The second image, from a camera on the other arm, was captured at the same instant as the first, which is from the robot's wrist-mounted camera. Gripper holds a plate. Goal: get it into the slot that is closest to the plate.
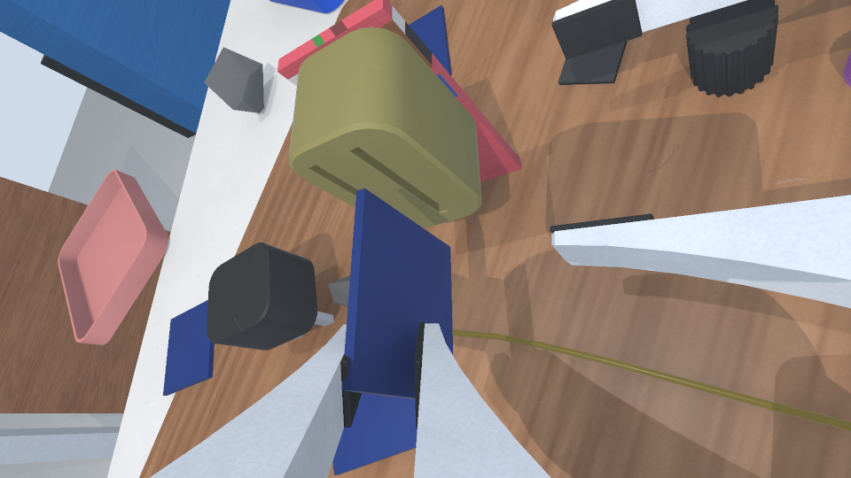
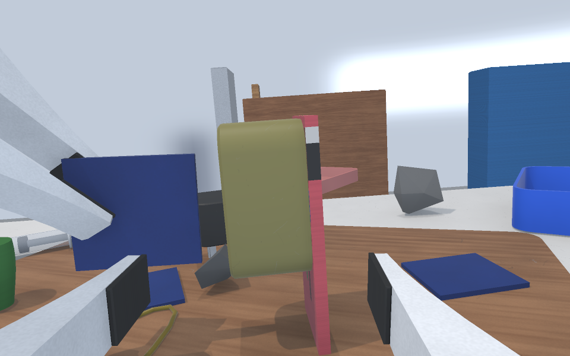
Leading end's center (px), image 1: (409, 222)
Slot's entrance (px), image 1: (404, 185)
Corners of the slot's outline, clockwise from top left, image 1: (349, 152), (358, 148), (446, 210), (439, 213)
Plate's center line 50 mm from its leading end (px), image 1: (406, 392)
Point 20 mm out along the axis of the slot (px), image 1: (404, 244)
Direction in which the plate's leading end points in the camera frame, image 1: [0.00, -0.91, 0.41]
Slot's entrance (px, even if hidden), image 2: (225, 199)
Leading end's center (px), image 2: (198, 209)
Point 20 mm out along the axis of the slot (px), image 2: (177, 204)
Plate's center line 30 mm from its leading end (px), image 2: (124, 212)
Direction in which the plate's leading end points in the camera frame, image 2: [0.99, -0.04, 0.10]
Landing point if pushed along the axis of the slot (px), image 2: (226, 206)
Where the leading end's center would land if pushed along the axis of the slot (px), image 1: (409, 189)

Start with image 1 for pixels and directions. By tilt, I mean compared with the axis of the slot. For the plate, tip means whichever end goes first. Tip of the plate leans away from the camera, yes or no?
Yes

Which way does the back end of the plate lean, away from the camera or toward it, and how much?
Toward the camera, 2 degrees.

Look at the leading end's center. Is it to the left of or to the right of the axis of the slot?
Right

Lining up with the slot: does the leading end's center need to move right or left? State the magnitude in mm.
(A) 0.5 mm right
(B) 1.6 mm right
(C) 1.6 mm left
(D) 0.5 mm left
C

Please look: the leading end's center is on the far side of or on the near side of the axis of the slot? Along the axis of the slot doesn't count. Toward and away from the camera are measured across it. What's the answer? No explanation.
Far side

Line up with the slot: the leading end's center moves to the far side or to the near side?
Near side

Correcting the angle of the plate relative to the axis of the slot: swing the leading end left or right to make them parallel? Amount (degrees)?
Left, 1 degree

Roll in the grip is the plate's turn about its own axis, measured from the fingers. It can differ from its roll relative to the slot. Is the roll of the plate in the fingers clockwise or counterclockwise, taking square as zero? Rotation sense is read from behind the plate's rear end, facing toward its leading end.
Counterclockwise
